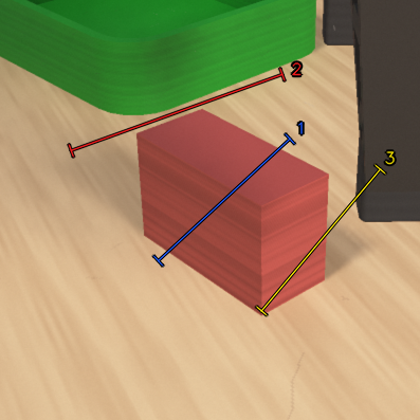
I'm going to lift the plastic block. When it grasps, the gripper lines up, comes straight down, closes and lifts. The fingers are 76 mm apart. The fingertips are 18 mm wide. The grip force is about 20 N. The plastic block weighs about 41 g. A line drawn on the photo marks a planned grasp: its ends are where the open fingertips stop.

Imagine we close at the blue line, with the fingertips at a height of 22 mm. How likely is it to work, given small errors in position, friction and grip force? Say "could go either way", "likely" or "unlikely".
likely
